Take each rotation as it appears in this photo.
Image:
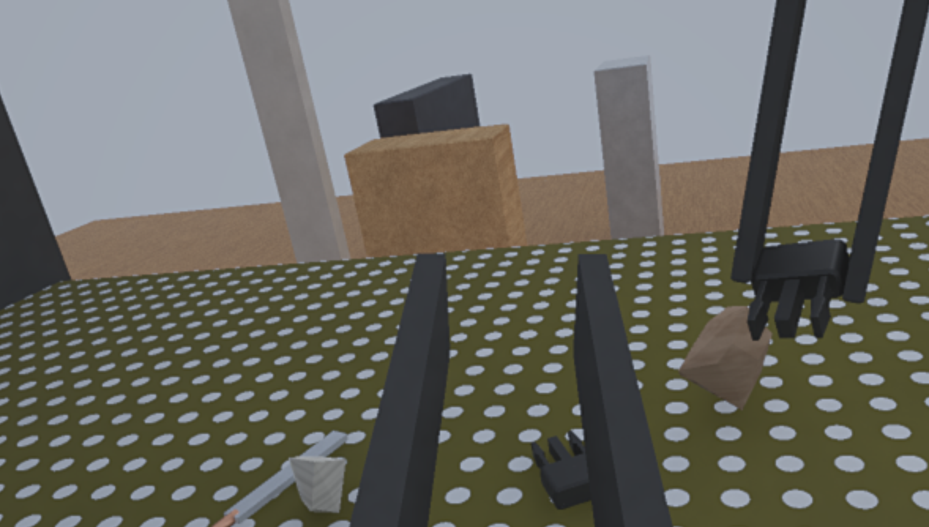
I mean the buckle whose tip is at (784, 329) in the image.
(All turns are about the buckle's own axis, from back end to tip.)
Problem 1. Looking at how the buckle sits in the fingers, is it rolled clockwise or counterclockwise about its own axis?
Counterclockwise
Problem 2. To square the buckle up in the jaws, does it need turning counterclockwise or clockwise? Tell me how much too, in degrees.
Clockwise, 19°
